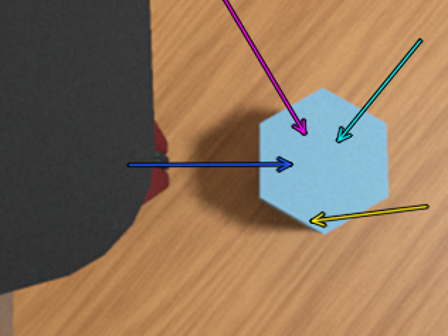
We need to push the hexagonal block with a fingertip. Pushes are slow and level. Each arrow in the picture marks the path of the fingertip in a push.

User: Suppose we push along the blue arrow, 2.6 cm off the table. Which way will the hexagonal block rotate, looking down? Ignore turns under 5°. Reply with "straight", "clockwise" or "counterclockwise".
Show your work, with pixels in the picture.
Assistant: The push goes from (129, 165) to (290, 164).
In the picture, it goes mostly right.
The center of mass is at (318, 166).
The push's line passes through the center of mass.
Pushing right, through the center of mass, slides it with almost no turn.
Answer: straight
